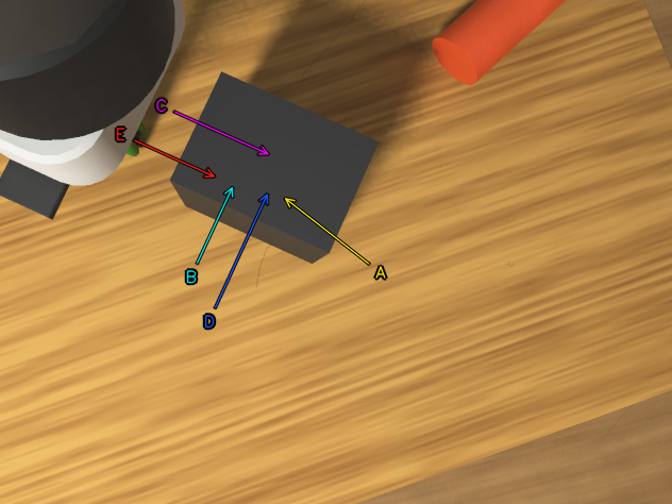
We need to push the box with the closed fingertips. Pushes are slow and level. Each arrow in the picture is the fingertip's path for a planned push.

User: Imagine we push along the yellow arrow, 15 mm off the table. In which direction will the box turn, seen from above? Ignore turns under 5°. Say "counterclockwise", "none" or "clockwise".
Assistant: none
